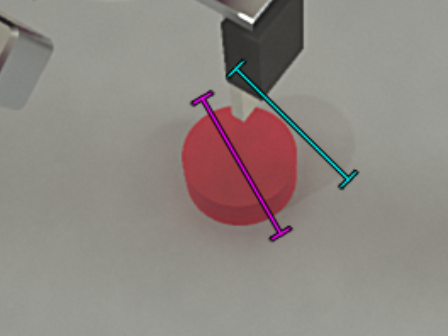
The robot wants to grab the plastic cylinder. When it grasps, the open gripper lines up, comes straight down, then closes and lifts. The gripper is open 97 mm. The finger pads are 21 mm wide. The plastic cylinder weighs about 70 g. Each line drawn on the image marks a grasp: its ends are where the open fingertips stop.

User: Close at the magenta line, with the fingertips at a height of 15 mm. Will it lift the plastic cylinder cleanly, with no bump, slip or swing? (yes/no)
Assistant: yes
